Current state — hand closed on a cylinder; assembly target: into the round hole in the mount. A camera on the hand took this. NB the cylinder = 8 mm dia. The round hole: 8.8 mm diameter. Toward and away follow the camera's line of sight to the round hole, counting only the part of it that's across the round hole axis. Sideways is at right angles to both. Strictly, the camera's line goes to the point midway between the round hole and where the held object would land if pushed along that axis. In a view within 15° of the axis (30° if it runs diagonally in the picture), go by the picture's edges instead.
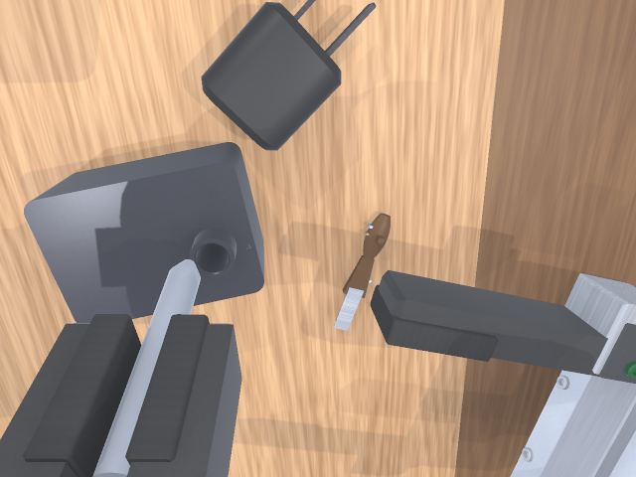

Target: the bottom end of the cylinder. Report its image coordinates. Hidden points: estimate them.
[188, 263]
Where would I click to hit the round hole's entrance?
[212, 258]
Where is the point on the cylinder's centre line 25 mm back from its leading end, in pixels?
[163, 340]
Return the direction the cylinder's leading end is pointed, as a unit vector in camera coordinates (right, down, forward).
[-0.01, -0.63, 0.78]
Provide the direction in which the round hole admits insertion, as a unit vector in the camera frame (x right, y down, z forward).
[-0.12, -0.39, 0.91]
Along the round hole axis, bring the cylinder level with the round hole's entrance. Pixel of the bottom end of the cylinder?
[190, 258]
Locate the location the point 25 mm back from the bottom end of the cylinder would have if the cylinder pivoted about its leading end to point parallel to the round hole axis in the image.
[170, 316]
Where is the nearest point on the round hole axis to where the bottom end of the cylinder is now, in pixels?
[210, 264]
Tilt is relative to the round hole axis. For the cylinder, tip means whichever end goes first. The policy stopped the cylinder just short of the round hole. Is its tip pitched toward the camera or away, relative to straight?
Its tip is pitched toward the camera.
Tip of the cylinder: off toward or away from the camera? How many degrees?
Toward, 17°
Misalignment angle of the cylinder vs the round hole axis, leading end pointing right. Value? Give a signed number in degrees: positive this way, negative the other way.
0
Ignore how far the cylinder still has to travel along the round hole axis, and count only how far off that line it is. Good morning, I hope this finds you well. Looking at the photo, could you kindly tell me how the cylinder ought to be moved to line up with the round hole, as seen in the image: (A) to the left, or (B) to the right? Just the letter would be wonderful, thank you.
B
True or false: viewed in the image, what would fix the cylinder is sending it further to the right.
True
